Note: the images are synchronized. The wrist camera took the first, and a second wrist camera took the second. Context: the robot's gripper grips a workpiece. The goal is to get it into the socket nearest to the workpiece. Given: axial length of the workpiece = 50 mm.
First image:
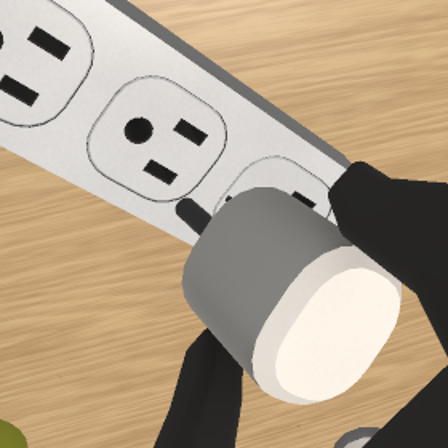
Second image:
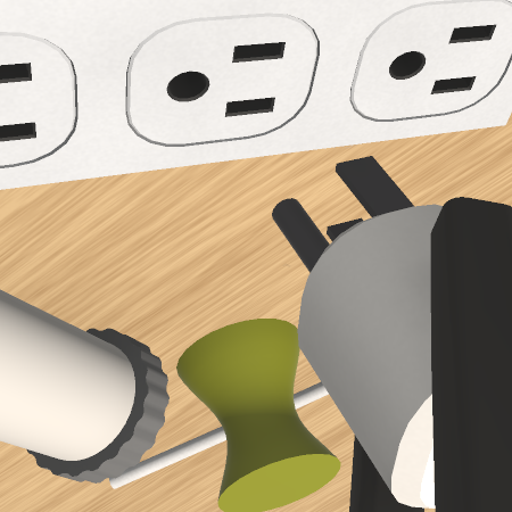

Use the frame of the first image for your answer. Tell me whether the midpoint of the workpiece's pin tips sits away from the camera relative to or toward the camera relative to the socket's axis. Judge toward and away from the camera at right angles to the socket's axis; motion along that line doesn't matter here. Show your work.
The first image: tip at [203, 217], socket at [158, 142]
The second image: tip at [318, 200], socket at [224, 83]
Let g be the gap along the axis, d the offset away from the first image's camera, and s the offset to the right in the first image
s ≈ 2.8 mm
In the first image it looks 18.9 mm out along the axis: 0.45 g + 0.89 d - 0.02 s = 18.9
In the second image it looks 21.7 mm out along the axis: 0.74 g + 0.53 d - 0.41 s = 21.7
Solving: g = 24.5 mm, d = 8.9 mm
Answer: away

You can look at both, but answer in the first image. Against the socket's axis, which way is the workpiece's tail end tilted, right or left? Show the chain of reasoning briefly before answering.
Tip at [203, 217]
50 mm back along its center line: [338, 335]
If it were straight, that would be at [273, 375]
The difference has a component of 75.5 px right
At about 6.11 px/mm, that's 75.5 / 6.11 = 12.4 mm
Its tail end leans asin(12.4 / 50) = 14° that way, so its tip points left
Answer: right

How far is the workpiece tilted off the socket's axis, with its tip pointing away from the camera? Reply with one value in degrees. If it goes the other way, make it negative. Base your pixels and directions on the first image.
1

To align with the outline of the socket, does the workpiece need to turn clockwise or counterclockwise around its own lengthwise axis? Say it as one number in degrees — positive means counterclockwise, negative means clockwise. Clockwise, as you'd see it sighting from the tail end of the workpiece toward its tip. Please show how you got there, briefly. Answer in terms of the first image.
Across its tip, its midline runs from [186, 244] to [221, 190]
Matched to the socket, that would run from [187, 244] to [220, 190]
So it's rolled about 1° clockwise
Answer: 1

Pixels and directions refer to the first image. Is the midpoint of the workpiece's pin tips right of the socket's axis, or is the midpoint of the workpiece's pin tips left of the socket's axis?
right

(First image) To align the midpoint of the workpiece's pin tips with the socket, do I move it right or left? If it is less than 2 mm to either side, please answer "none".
left
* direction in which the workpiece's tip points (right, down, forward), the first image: [-0.48, -0.40, 0.78]
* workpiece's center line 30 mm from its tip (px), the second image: [416, 330]
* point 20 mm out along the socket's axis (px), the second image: [257, 176]
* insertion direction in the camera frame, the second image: [-0.35, -0.79, 0.51]
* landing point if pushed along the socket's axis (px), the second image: [274, 88]
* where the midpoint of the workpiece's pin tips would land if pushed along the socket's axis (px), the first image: [181, 167]

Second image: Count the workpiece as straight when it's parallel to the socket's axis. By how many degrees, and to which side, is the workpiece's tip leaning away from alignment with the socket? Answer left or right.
11 degrees, left

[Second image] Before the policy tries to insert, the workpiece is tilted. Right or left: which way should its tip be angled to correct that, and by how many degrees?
Right, 11 degrees
